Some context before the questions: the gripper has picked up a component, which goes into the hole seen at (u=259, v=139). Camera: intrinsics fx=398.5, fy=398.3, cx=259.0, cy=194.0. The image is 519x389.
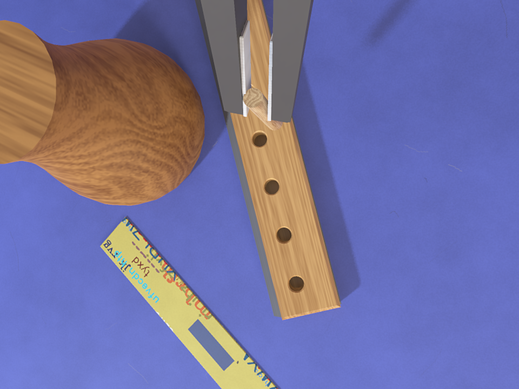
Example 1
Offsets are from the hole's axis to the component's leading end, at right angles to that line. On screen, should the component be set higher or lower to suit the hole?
lower
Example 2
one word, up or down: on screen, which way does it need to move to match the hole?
down
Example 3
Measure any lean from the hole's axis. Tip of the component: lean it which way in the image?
Left
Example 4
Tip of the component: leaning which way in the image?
Right
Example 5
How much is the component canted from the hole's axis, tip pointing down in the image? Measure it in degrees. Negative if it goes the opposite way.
+1.5
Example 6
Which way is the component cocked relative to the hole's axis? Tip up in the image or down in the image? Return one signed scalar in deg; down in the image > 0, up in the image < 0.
+1.5
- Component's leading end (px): x=274, y=122
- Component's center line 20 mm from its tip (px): x=264, y=110
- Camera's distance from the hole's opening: 19.9 cm
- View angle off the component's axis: 17.6 degrees
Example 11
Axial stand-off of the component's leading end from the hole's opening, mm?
Unclear when looking along the axis: roughly 16 to 37 mm. A look from the side would settle it.
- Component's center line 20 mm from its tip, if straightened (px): x=271, y=111
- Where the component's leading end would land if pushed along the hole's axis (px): x=278, y=134
